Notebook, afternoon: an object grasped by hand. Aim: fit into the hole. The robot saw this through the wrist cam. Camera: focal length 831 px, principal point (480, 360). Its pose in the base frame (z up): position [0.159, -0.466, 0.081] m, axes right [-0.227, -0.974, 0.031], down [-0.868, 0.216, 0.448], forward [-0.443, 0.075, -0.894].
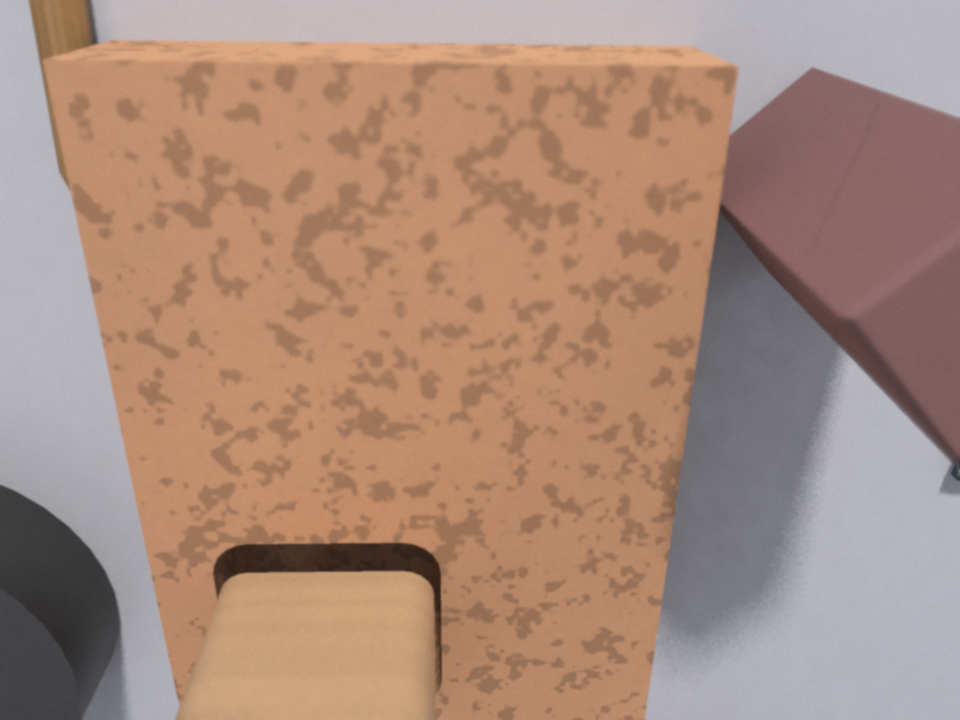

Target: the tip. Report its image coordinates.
(332, 651)
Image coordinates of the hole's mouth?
(332, 629)
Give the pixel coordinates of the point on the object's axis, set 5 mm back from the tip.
(327, 684)
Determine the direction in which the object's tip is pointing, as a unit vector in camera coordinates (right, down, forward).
[-0.03, -0.45, 0.89]
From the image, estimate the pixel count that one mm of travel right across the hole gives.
8.3
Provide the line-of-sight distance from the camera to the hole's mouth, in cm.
10.7 cm
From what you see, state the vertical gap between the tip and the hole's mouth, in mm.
2
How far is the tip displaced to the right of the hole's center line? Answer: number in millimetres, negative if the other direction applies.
0
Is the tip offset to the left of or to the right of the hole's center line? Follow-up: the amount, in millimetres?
0 mm
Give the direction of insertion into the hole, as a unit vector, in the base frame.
[0.00, 0.00, -1.00]
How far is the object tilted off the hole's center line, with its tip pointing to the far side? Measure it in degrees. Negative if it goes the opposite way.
0
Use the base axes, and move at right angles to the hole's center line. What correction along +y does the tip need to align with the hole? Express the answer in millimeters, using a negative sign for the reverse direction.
0
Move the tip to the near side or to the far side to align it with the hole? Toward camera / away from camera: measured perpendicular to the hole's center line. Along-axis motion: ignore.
near side
